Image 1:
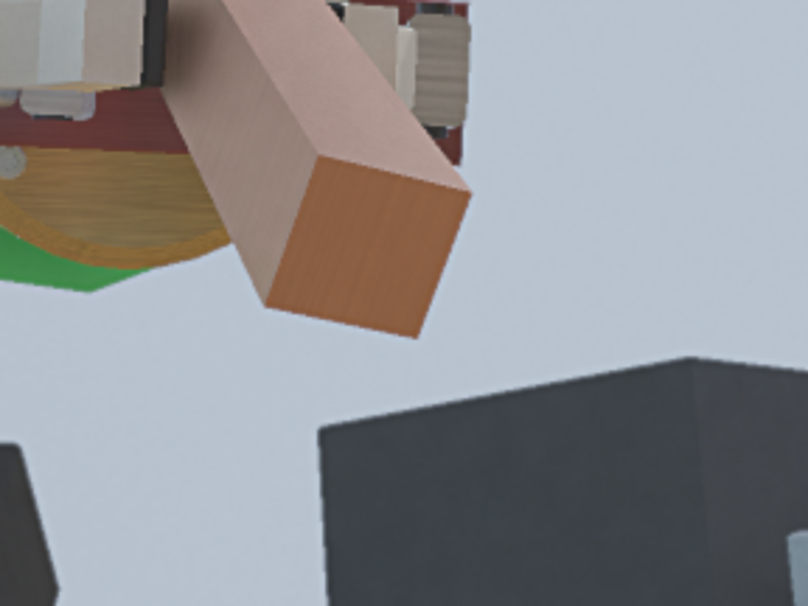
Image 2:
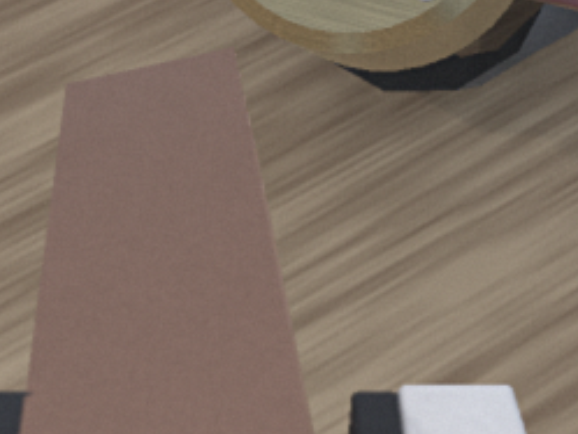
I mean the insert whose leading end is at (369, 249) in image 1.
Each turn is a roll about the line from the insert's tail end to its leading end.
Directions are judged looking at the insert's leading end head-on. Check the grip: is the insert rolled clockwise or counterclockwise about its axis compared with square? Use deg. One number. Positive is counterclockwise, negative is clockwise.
-12
